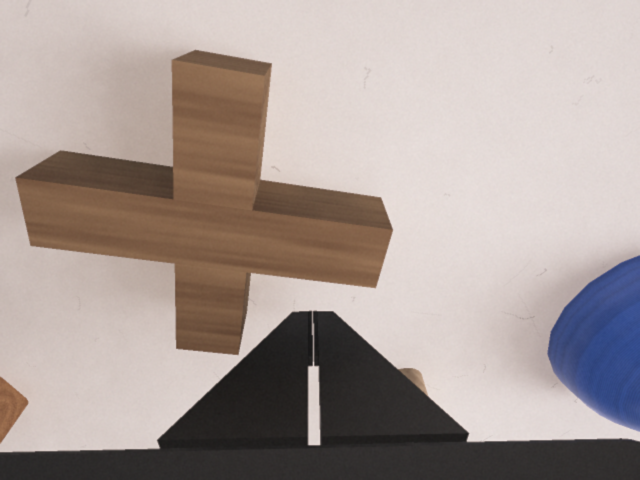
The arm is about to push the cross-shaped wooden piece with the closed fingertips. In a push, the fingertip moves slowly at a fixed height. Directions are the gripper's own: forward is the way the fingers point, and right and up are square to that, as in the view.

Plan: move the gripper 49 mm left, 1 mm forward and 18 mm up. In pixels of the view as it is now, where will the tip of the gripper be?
(147, 269)

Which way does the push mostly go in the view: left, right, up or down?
left

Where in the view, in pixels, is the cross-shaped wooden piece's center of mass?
(219, 219)

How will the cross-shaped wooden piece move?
It slides, and turns clockwise by about 45° (seen from above).

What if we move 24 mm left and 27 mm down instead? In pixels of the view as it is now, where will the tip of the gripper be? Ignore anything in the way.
(245, 372)

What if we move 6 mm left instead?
(293, 315)

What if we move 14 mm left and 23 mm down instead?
(274, 365)
